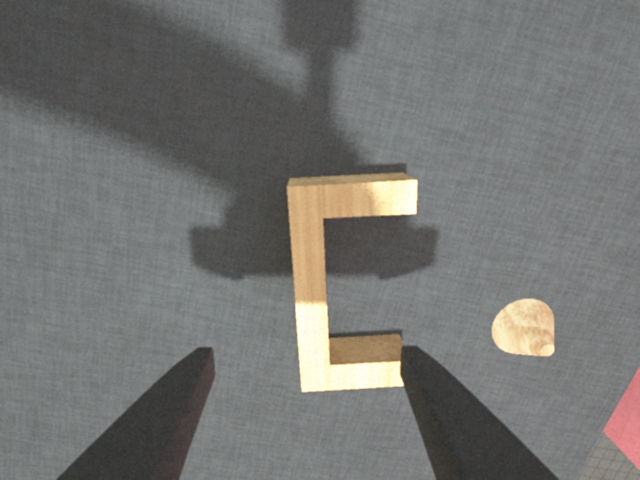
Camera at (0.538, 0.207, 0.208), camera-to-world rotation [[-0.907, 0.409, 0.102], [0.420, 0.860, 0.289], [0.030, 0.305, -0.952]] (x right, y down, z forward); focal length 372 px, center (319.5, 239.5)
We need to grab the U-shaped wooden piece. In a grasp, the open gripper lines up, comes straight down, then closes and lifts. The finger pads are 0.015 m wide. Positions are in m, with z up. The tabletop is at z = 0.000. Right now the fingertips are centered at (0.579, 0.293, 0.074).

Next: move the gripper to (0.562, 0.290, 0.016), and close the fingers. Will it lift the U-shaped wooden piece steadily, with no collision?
Yes.

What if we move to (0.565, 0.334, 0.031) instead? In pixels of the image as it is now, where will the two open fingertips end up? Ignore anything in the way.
(292, 359) and (431, 358)

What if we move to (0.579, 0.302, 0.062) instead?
(230, 359) and (400, 357)
